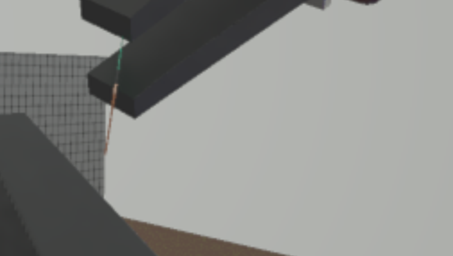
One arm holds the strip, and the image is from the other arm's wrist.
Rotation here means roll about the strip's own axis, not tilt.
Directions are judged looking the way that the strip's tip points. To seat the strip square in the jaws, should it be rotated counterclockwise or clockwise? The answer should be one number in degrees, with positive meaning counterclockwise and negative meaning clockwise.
-9

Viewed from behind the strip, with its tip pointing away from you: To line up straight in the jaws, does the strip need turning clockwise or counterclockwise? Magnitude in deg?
9° clockwise

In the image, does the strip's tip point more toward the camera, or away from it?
toward

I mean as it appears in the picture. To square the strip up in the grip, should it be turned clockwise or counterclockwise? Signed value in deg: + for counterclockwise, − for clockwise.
9
